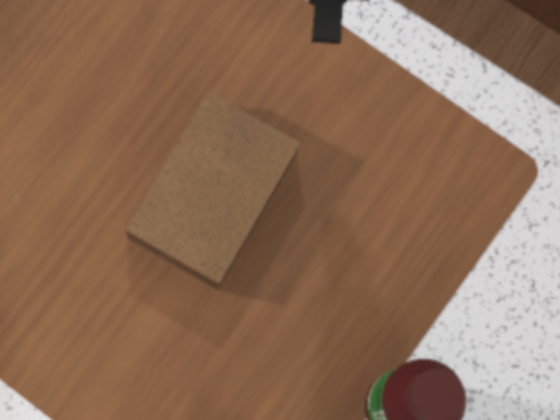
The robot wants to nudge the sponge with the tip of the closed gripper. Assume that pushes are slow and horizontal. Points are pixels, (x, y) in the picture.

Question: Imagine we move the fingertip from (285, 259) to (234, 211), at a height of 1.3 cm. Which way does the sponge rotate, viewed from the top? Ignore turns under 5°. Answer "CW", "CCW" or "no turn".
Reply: no turn
